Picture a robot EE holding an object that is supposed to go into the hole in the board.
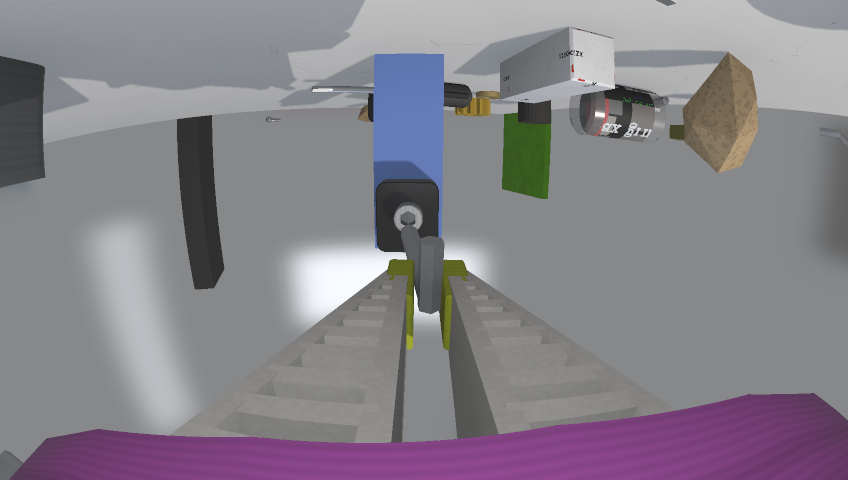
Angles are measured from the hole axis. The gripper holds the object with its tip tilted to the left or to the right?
The tip is tilted to the left.
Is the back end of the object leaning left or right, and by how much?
Right, 8°
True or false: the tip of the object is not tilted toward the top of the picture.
False
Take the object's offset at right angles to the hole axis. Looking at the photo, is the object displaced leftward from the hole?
No
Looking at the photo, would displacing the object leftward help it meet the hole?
Yes
